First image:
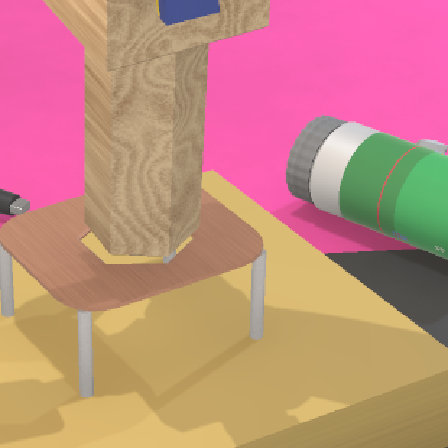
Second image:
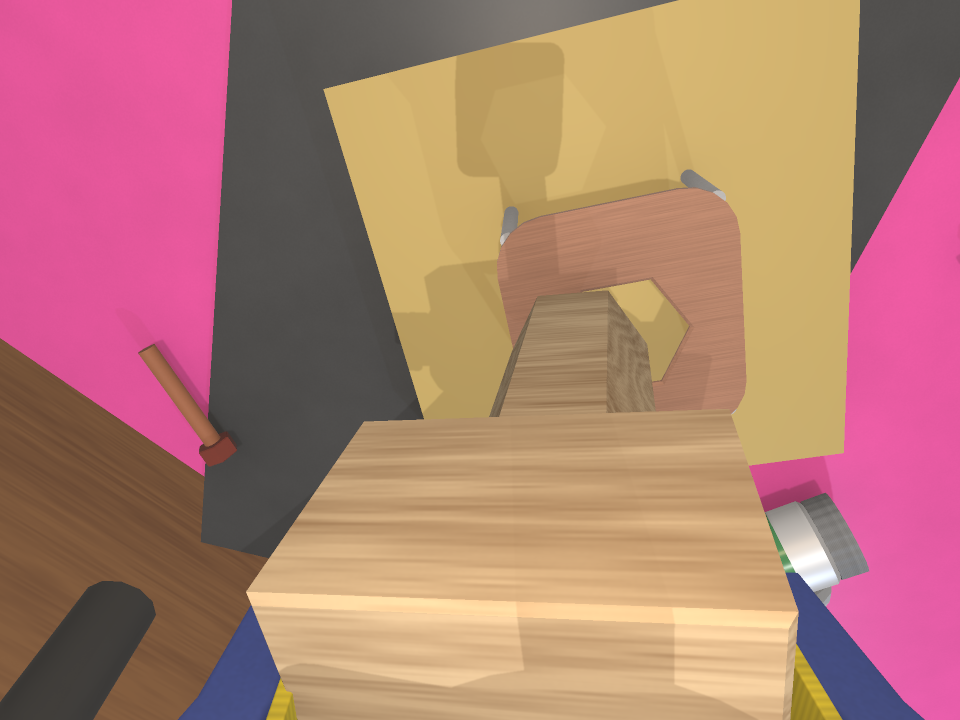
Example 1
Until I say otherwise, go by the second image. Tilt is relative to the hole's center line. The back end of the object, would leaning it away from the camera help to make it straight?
Yes

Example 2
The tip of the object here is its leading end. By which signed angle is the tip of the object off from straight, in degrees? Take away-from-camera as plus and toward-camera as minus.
+3°

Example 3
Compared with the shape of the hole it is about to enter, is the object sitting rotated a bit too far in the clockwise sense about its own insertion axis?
Yes

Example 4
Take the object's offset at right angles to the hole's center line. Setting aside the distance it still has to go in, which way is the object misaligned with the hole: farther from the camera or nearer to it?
Nearer

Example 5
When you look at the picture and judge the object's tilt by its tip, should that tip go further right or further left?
The tip should go further left.

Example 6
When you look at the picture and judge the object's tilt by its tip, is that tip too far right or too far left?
The tip is too far right.

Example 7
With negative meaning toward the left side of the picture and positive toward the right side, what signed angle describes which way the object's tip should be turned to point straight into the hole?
-6°

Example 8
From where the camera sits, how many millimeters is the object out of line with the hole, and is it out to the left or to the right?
14.1 mm, to the left

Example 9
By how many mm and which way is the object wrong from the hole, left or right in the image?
14.1 mm left

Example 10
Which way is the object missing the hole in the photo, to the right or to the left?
It's missing it to the left.
